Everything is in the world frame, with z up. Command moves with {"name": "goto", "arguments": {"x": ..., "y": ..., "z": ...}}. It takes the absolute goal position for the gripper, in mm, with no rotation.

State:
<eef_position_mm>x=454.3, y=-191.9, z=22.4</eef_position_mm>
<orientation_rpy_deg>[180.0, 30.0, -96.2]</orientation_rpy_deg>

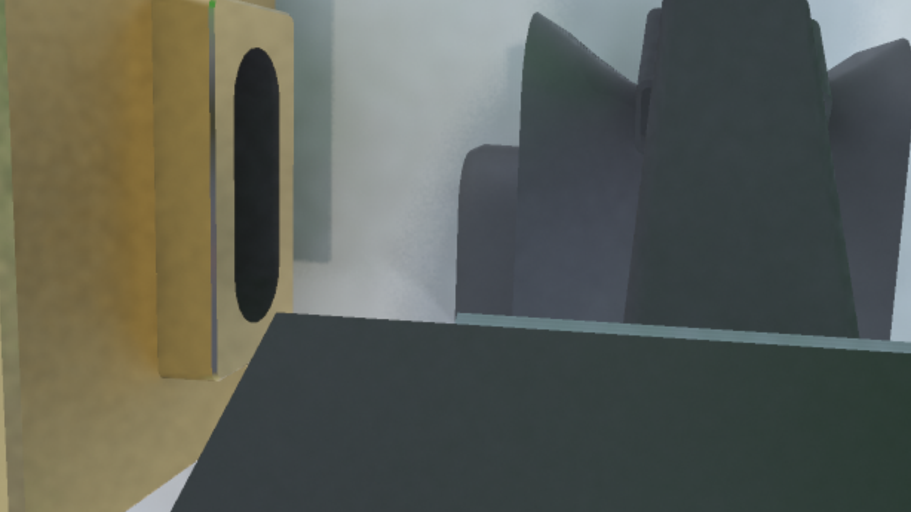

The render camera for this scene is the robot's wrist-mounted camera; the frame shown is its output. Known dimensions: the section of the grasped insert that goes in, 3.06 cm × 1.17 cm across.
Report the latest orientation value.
[180.0, 30.0, -96.2]
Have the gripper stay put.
{"name": "goto", "arguments": {"x": 454.3, "y": -191.9, "z": 22.4}}
